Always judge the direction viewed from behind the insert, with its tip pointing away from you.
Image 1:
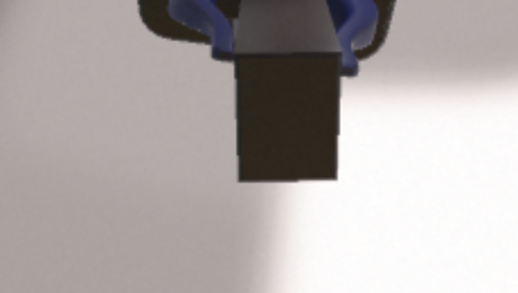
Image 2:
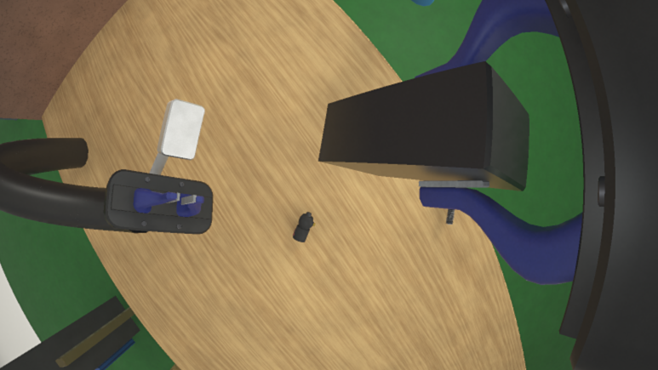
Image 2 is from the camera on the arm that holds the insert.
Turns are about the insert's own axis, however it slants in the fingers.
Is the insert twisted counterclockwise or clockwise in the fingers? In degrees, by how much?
clockwise, 10 degrees

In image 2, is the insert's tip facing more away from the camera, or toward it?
away

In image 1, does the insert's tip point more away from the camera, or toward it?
toward
